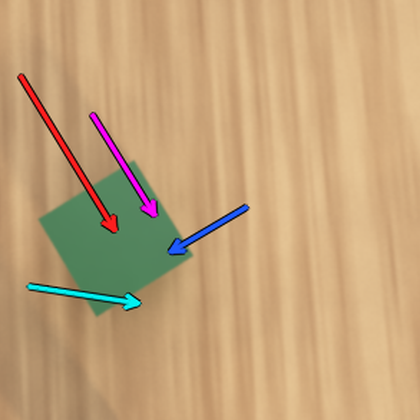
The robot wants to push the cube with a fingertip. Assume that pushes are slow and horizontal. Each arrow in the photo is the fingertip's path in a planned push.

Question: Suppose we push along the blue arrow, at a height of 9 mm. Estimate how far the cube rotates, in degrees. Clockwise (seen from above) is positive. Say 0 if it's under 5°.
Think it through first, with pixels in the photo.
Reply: The push goes from (246, 207) to (171, 251).
In the photo, it goes mostly left.
The center of mass is at (119, 237).
The push's line passes below the center of mass.
Pushing left, below the center of mass, turns it clockwise.
Answer: 29
